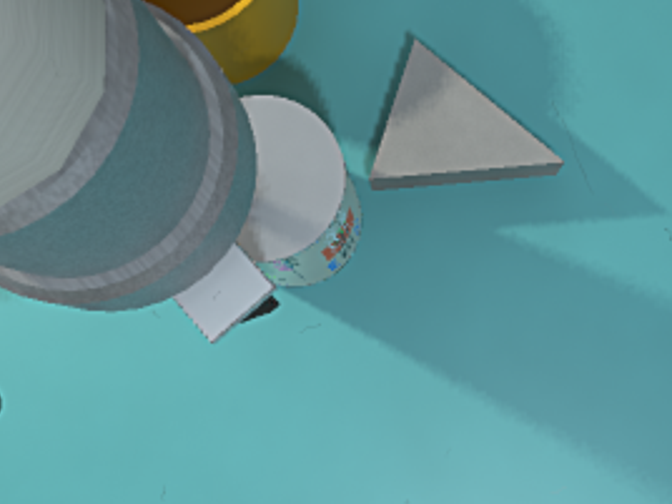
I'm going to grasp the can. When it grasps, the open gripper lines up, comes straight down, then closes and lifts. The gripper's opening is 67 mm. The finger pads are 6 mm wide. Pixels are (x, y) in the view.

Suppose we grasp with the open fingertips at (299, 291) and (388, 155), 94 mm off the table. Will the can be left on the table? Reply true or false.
true
